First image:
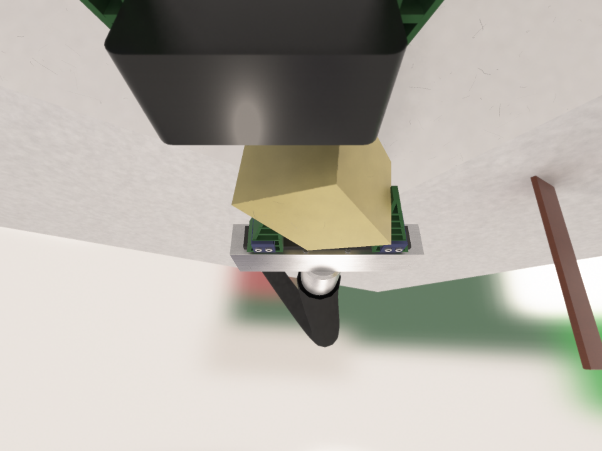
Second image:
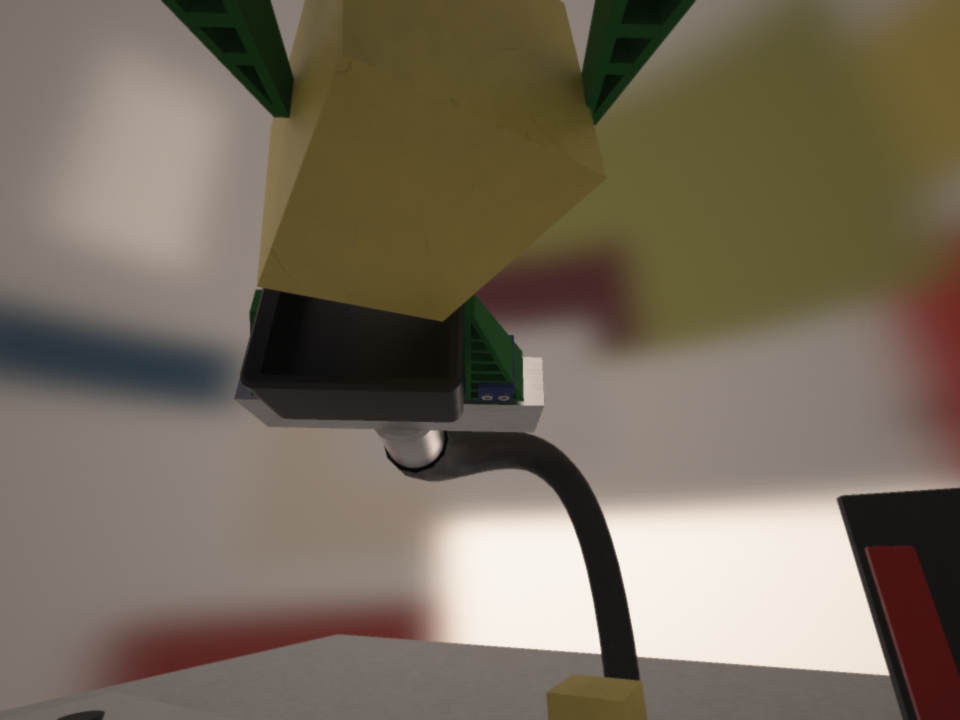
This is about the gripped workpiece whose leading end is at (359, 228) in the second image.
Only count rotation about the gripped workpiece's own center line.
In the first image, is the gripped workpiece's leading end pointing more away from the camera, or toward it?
Toward
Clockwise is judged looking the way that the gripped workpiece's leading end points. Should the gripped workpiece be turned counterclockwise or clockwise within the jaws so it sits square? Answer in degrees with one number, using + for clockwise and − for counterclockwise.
7.6
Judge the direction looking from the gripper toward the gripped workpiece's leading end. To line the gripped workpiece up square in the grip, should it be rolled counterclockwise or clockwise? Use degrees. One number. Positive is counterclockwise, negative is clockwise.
-7.6
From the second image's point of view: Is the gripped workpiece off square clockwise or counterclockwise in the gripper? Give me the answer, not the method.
Counterclockwise
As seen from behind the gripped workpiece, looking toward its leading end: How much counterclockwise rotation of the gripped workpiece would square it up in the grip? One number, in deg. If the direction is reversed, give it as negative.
-7.6
